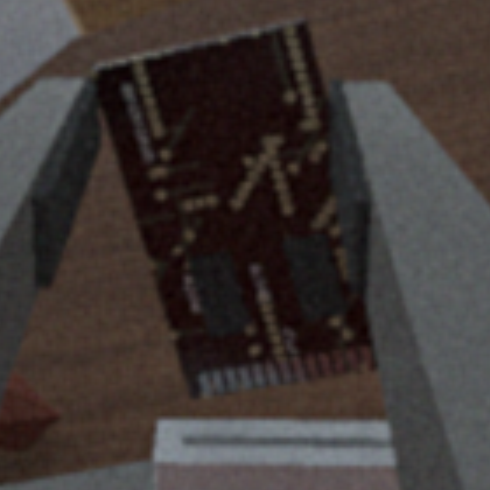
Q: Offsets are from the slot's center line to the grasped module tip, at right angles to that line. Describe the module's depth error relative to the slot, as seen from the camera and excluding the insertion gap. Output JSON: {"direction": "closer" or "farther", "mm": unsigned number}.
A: {"direction": "farther", "mm": 5.7}
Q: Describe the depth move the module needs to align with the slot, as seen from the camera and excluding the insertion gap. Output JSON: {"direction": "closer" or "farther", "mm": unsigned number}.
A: {"direction": "closer", "mm": 5.7}
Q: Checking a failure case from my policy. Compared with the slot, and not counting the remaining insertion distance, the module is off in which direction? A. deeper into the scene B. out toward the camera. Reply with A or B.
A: A
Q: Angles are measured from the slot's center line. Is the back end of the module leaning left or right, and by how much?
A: Left, 16°
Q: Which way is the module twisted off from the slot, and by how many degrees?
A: Clockwise, 7°
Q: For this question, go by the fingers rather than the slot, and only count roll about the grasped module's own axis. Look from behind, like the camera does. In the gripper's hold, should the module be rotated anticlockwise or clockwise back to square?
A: It should be rotated anticlockwise by 7 degrees.
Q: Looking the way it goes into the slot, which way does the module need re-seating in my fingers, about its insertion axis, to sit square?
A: Counterclockwise
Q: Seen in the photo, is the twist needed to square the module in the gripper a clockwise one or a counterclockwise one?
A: It's a counterclockwise twist.
